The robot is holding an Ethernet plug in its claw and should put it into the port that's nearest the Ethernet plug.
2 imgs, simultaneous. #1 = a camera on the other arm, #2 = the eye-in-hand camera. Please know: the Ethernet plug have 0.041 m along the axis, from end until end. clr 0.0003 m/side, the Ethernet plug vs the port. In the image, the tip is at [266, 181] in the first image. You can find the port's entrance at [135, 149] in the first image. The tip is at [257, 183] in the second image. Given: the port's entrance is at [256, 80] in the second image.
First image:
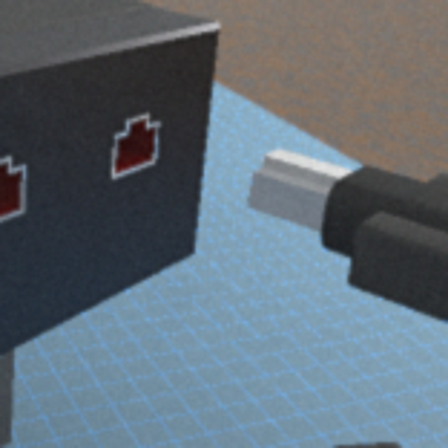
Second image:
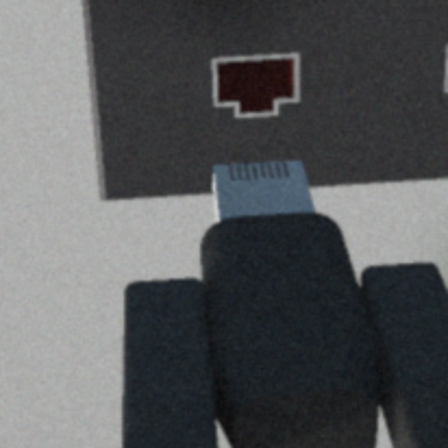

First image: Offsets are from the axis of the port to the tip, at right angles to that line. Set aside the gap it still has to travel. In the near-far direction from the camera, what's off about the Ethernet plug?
It's too far from the camera.
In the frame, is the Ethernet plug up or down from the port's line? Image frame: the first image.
It's up from the line in the frame.
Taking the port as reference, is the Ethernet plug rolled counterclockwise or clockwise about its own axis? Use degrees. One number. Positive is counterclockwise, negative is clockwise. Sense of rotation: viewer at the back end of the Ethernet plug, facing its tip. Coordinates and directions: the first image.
0
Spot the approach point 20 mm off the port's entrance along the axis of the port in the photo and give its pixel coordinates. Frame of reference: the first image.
[223, 179]
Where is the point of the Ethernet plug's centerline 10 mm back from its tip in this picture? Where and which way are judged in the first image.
[317, 197]
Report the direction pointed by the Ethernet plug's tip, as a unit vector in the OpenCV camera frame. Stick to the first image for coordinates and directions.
[-0.78, -0.27, 0.57]
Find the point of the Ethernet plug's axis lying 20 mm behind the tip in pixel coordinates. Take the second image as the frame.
[276, 284]
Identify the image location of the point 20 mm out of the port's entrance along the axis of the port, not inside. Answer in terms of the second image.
[272, 147]
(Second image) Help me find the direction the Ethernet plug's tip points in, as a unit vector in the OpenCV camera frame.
[-0.04, -0.37, 0.93]
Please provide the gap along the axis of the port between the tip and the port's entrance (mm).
27
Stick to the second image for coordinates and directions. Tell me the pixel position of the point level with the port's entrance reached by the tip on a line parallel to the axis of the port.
[237, 87]
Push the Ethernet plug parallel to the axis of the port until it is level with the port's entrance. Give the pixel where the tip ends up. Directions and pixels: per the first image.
[145, 141]
